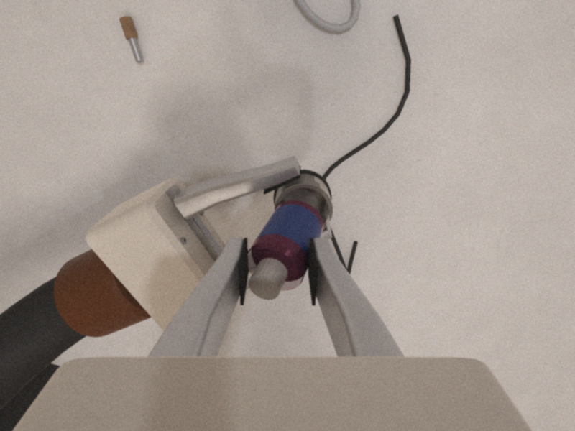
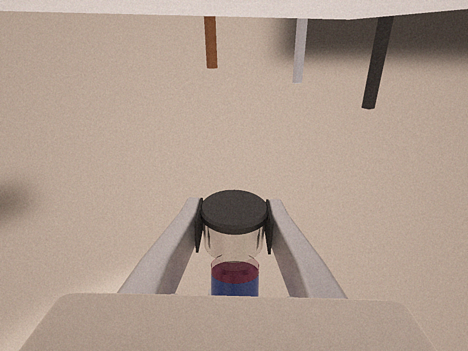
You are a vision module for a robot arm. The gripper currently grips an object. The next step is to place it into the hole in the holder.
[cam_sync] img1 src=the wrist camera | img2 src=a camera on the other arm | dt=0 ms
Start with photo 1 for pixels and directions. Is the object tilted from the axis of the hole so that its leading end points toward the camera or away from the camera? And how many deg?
toward, 7.1 degrees

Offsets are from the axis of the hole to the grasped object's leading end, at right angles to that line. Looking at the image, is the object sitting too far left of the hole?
Yes
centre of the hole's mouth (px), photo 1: [303, 211]
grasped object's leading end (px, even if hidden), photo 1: [298, 221]
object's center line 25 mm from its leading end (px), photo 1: [285, 246]
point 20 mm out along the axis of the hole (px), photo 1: [304, 226]
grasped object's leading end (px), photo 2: [235, 261]
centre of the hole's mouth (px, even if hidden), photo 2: [233, 241]
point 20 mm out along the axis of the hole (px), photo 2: [232, 265]
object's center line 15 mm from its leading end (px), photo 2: [234, 284]
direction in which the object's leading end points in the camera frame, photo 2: [0.01, -0.99, -0.12]
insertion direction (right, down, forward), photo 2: [0.02, -0.89, -0.45]
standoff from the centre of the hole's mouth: 1.31 cm
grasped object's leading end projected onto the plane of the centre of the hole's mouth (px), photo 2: [235, 244]
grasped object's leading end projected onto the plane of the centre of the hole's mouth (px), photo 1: [298, 211]

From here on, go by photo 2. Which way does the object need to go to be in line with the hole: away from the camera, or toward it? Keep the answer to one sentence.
It needs to go away from the camera.
